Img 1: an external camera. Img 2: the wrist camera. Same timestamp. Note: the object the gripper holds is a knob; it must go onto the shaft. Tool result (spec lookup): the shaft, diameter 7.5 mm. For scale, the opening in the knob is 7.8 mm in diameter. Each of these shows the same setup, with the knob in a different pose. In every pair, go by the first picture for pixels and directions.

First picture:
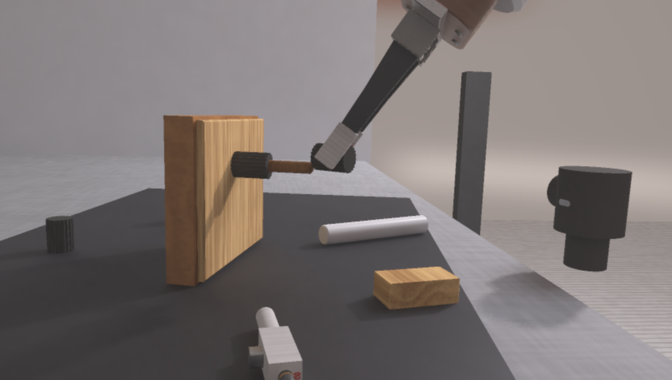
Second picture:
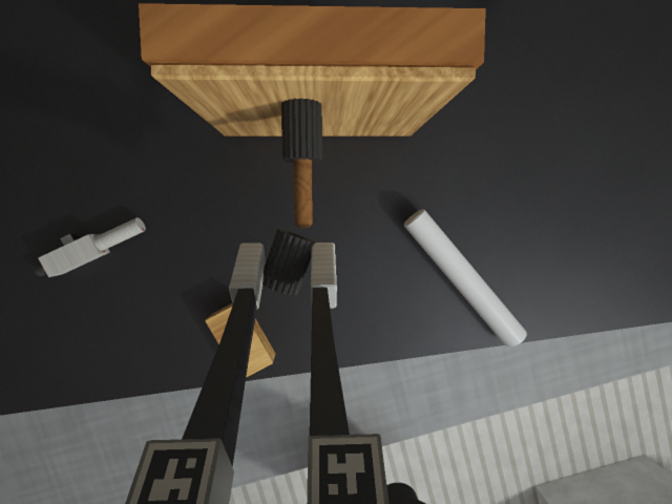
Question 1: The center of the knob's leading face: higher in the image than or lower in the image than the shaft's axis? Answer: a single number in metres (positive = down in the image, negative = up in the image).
-0.0072
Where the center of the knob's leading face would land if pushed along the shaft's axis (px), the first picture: (312, 156)

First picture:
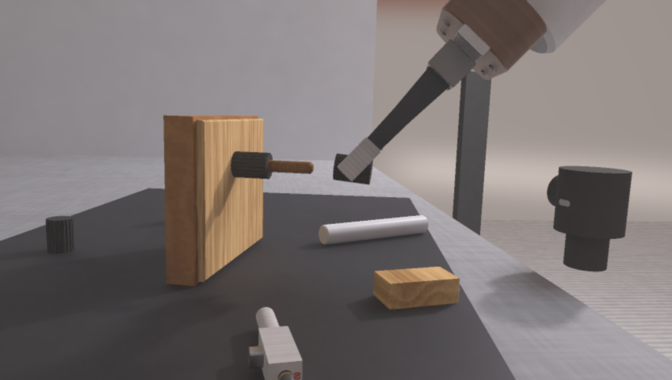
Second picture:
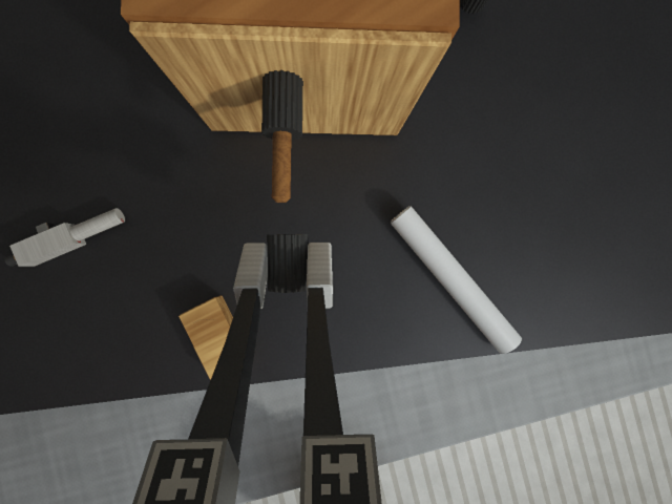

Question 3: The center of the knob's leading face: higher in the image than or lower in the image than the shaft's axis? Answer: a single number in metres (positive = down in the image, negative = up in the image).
-0.0015
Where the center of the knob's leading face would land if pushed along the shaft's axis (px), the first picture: (314, 165)

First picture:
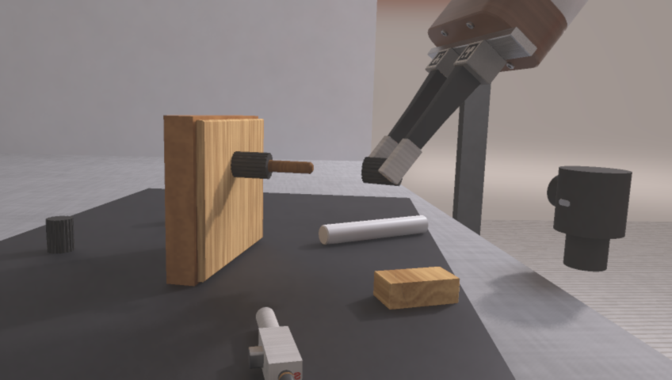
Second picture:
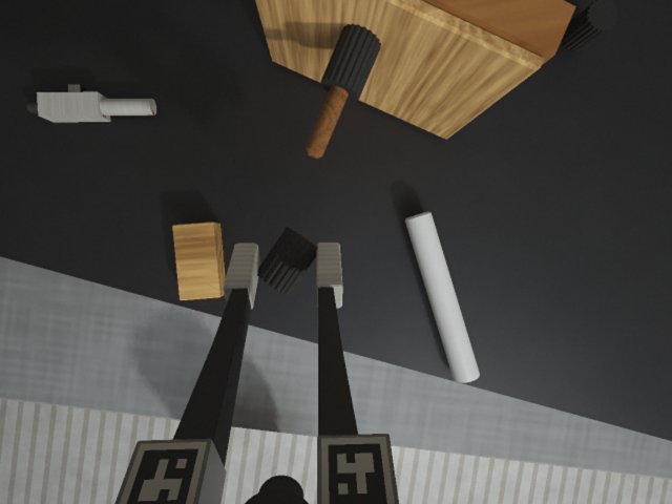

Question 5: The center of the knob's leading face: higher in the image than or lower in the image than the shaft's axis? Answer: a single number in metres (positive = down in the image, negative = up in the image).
-0.0004
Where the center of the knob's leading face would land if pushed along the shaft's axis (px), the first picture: (316, 167)

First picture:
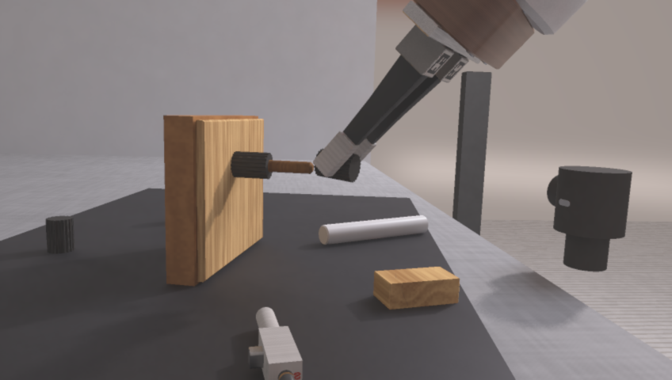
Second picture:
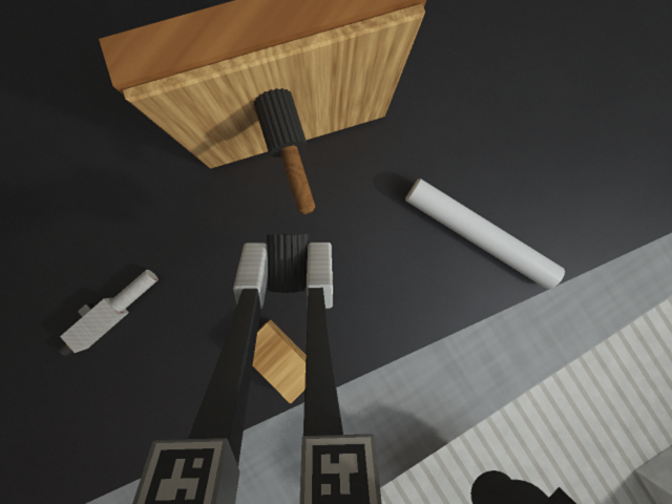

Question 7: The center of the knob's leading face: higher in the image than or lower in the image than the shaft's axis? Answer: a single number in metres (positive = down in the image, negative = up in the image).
-0.0037
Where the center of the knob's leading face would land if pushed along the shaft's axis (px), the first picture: (309, 161)

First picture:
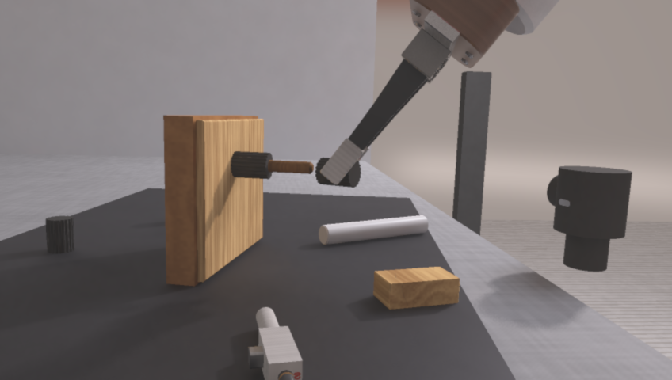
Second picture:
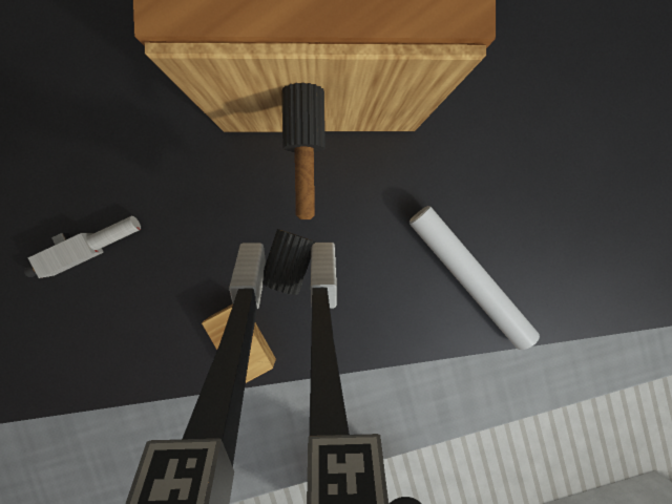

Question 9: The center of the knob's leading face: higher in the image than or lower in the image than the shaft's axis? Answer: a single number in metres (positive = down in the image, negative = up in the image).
0.0015
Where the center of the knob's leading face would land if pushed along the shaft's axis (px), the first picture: (311, 170)

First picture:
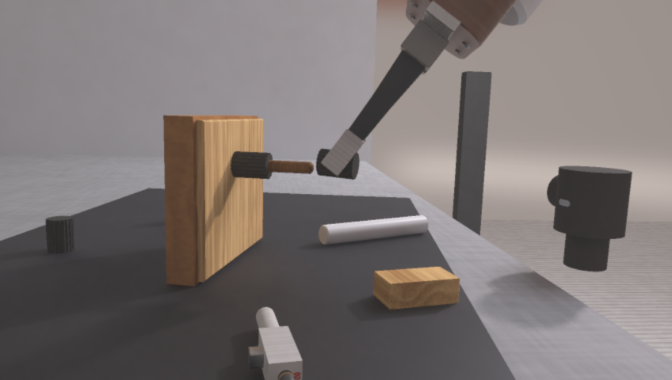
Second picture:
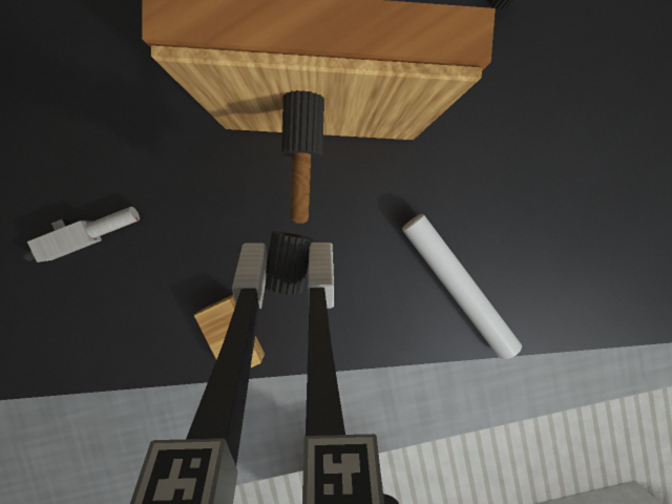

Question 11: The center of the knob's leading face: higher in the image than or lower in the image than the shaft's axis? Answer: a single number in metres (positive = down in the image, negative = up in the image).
-0.0040
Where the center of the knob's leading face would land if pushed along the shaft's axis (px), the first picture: (312, 161)
